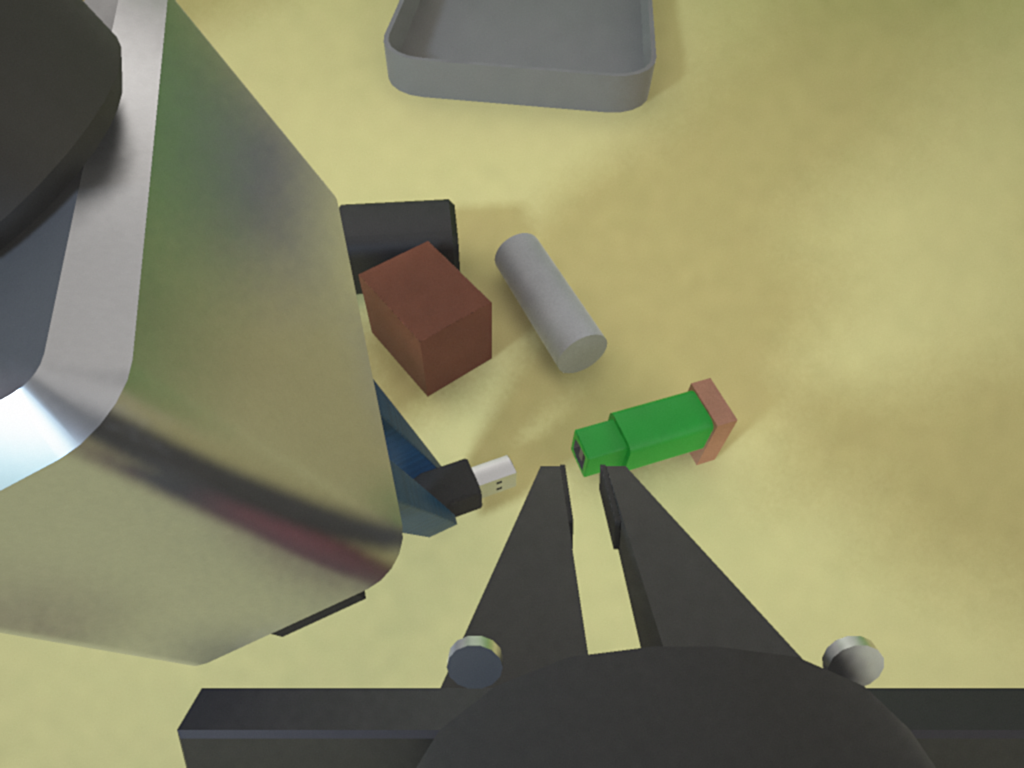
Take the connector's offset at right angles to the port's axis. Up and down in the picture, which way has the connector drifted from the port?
Up

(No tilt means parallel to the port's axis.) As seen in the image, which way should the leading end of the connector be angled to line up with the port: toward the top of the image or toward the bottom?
bottom

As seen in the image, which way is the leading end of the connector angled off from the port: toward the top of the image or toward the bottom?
top

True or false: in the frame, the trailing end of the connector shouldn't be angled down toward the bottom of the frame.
True

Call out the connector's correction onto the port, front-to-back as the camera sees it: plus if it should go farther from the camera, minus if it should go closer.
+2.3 mm

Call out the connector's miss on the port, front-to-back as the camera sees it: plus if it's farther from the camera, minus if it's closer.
-2.3 mm
